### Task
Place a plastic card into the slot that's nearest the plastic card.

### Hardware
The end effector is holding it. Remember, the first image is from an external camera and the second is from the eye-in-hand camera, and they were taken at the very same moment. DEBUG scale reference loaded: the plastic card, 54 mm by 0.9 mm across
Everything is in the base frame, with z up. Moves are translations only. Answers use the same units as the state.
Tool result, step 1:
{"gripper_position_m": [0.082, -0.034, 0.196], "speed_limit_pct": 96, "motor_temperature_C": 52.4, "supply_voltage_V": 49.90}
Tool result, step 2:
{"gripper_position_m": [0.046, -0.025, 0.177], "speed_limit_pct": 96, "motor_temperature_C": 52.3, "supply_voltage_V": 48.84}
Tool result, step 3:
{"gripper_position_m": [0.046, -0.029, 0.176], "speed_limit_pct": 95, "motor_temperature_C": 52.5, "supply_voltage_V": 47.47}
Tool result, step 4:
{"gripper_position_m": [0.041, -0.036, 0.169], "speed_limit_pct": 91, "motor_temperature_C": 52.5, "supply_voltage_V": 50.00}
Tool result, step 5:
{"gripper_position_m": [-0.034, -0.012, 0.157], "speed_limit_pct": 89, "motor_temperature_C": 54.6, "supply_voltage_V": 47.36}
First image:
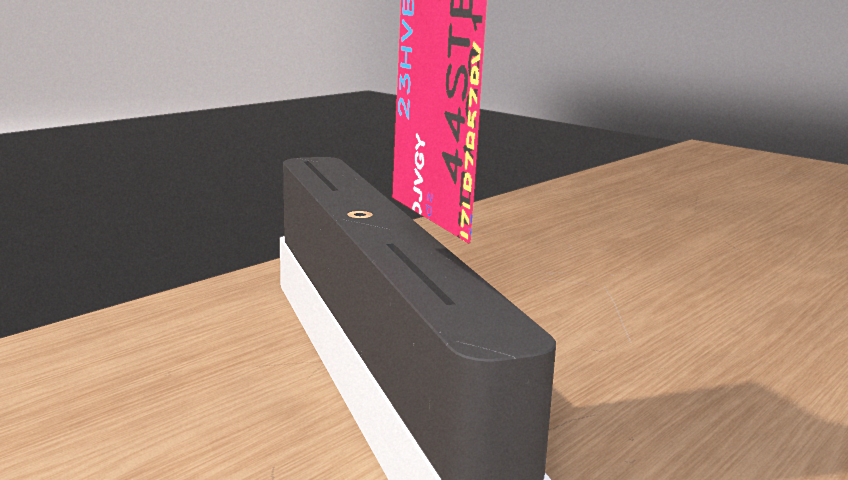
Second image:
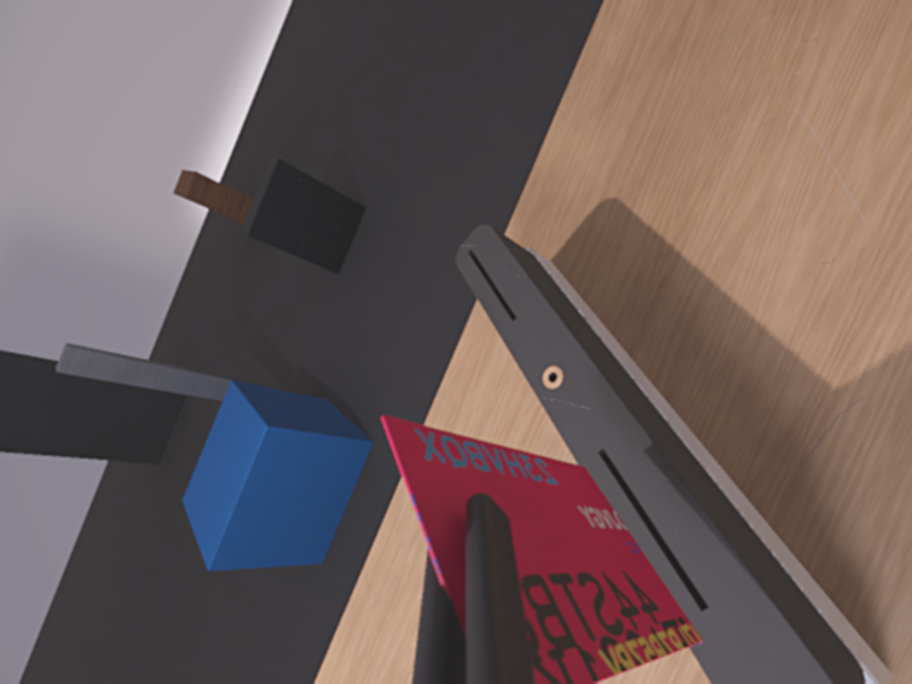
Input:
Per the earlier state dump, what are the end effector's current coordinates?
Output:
[-0.034, -0.012, 0.157]

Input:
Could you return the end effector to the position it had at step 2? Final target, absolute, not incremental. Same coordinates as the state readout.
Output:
[0.046, -0.025, 0.177]

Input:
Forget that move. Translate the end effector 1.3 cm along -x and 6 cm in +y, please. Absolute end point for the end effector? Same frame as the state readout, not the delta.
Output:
[-0.047, 0.048, 0.157]
